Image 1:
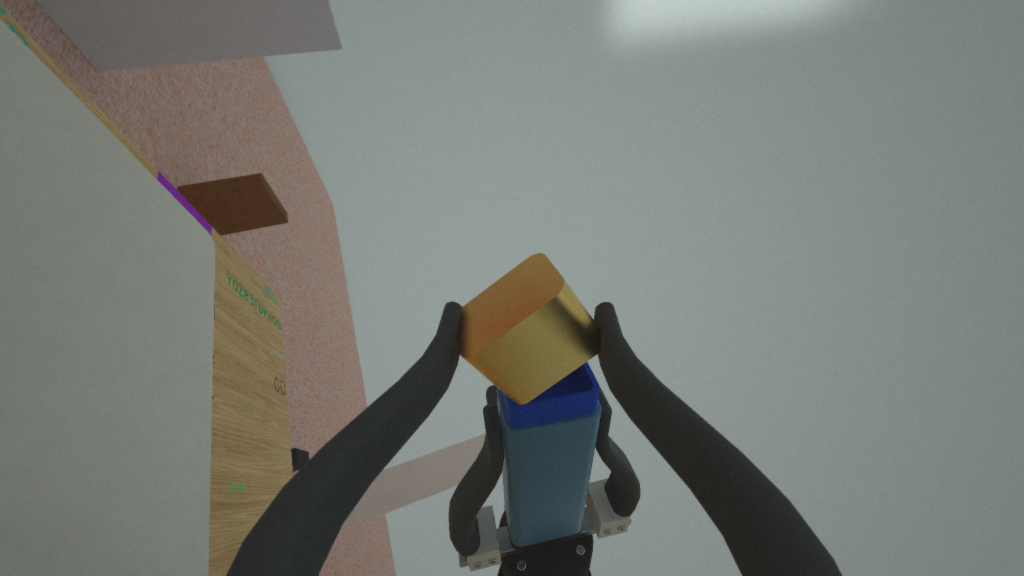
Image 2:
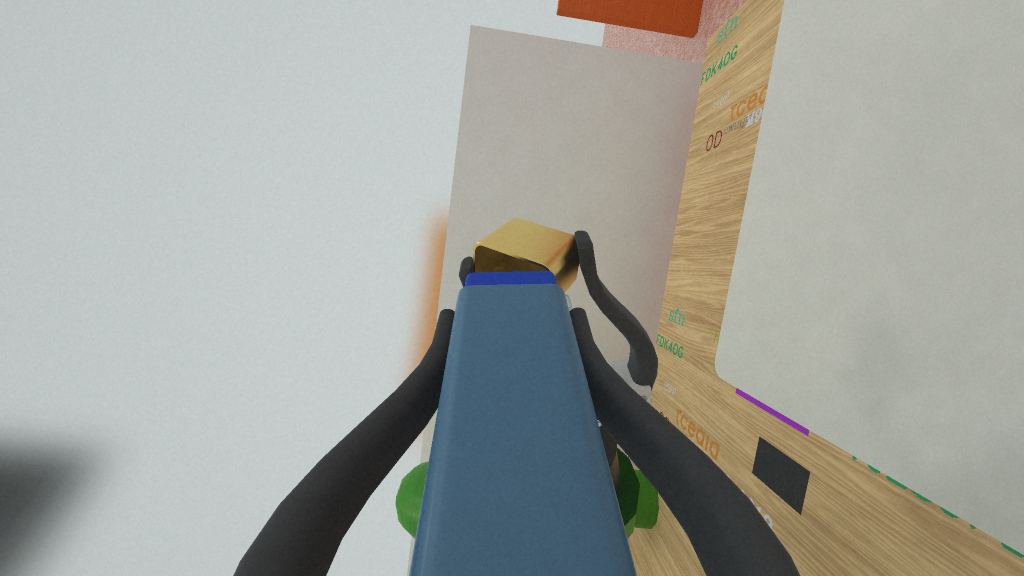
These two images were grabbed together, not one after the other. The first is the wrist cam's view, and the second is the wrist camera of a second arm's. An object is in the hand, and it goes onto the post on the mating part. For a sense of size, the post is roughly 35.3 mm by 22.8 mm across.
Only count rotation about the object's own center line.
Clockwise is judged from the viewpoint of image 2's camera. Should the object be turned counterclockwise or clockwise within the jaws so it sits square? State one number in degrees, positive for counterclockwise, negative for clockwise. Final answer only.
20
